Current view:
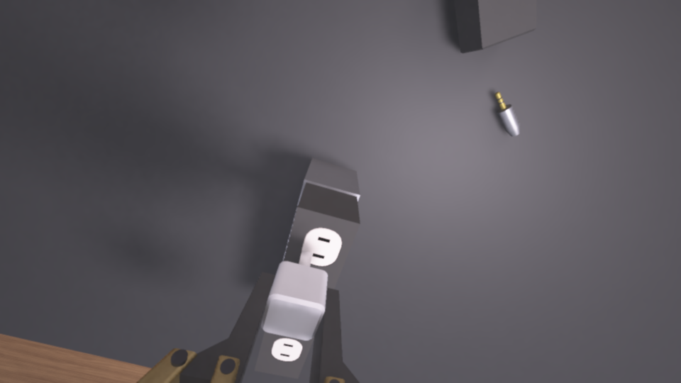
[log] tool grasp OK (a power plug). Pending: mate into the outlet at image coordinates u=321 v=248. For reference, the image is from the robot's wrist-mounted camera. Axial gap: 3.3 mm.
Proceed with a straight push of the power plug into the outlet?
No. Move the power plug 0.0088 m right and 0.0083 m toward the camera. Then guide it straight in.
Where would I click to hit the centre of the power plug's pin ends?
(304, 260)
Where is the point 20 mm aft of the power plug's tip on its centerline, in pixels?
(299, 285)
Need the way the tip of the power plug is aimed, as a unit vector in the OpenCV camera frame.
[0.01, -0.43, 0.90]
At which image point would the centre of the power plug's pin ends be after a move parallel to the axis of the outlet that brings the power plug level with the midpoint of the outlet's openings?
(305, 256)
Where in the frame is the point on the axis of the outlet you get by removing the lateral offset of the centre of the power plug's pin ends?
(320, 251)
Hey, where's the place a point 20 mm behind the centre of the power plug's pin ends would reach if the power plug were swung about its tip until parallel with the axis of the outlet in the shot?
(299, 285)
